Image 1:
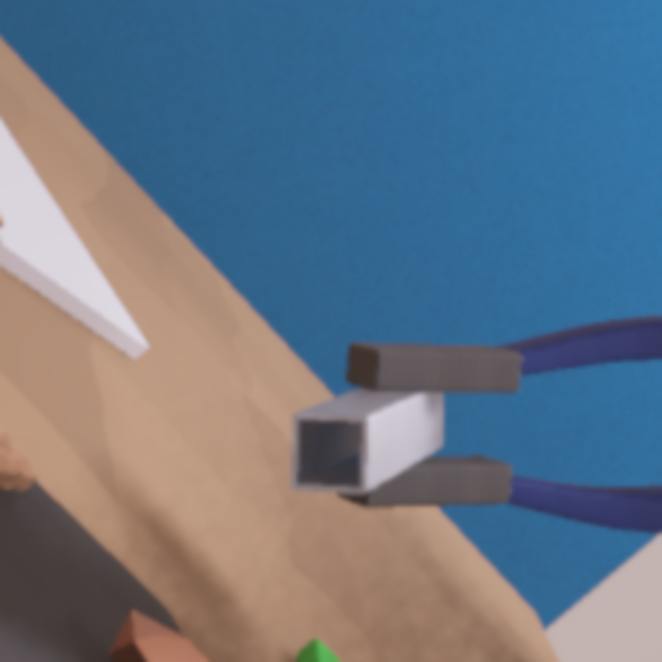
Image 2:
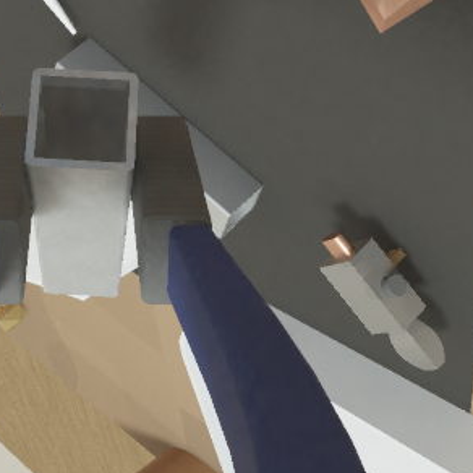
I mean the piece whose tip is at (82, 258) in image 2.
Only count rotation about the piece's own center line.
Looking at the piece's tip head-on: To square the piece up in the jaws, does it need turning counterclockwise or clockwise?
Clockwise
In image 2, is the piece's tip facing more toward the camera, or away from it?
Away
